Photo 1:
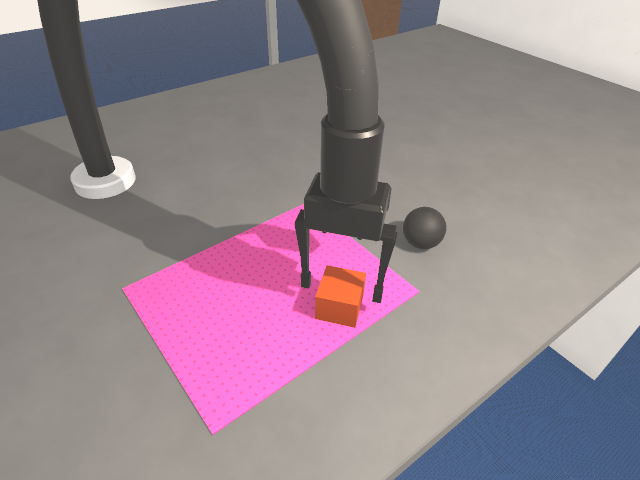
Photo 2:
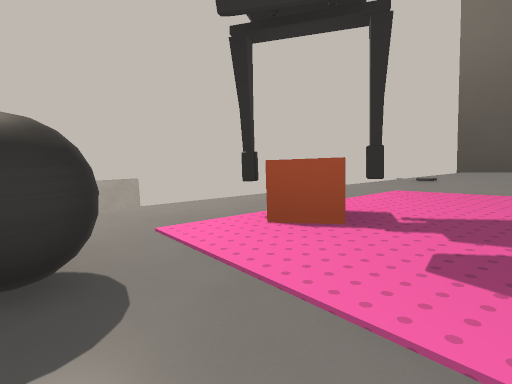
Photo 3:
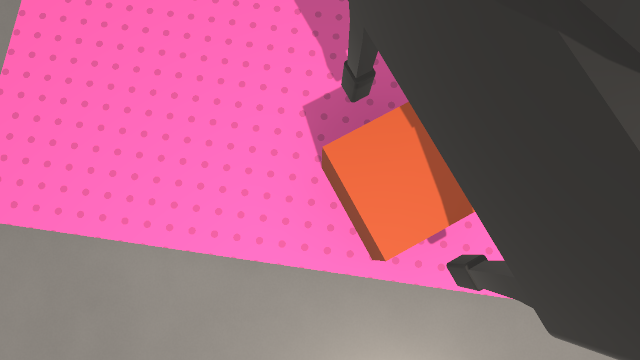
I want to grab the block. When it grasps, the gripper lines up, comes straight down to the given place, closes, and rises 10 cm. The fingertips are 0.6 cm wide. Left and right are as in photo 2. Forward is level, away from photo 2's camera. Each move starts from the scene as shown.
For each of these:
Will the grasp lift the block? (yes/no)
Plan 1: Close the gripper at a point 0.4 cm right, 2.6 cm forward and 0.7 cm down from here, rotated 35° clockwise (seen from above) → no
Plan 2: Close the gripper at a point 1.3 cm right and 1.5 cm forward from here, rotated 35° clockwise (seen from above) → no
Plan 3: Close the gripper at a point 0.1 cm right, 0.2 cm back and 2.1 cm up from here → no
